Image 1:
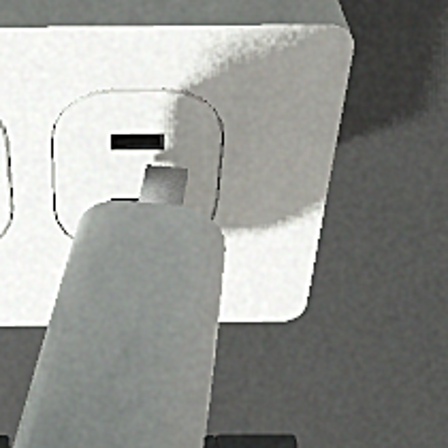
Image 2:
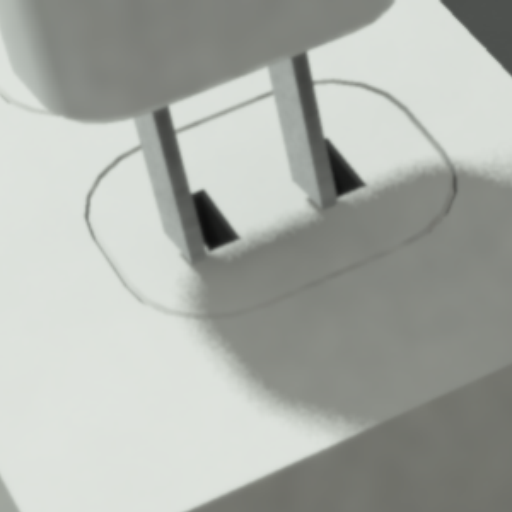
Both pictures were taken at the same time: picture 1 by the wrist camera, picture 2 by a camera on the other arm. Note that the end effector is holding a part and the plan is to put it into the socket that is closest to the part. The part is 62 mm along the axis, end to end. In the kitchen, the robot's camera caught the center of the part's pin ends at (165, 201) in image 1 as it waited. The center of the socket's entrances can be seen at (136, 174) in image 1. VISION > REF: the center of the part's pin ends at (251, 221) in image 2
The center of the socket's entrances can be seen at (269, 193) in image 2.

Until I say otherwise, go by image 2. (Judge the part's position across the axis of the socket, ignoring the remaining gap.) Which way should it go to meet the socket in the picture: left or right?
Right
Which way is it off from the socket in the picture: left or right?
Left
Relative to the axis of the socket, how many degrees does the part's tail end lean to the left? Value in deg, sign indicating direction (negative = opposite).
3
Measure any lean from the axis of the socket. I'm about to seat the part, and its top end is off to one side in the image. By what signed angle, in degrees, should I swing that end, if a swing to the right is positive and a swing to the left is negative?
3°
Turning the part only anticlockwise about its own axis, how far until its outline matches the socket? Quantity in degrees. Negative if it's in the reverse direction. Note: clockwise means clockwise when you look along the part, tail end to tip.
0
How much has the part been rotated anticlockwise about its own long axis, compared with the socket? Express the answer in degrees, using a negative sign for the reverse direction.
0
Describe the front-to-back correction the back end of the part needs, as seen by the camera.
Leaning toward the camera
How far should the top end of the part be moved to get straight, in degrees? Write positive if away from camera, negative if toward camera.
-11°
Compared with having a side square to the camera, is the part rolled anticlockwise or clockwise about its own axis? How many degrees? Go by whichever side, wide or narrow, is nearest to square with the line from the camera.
Anticlockwise, 17 degrees
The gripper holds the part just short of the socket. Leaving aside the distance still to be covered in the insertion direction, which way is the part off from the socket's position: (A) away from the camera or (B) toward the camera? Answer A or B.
B
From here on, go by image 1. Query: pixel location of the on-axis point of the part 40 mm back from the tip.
(126, 402)
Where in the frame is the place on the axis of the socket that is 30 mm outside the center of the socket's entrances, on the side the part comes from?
(148, 319)
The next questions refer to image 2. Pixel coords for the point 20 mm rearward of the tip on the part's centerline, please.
(202, 15)
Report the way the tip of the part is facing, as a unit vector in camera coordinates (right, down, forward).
[0.17, 0.75, 0.64]
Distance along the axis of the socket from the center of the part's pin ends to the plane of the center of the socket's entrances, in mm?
1.9 mm
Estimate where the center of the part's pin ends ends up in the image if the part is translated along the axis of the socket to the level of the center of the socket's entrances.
(254, 237)
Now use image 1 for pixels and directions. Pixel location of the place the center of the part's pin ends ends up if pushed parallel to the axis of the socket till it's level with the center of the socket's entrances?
(165, 193)
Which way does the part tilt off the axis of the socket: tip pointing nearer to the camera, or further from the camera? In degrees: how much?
Further, 2 degrees
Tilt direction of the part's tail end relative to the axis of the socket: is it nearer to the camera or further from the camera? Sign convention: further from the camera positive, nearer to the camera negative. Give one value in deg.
-2
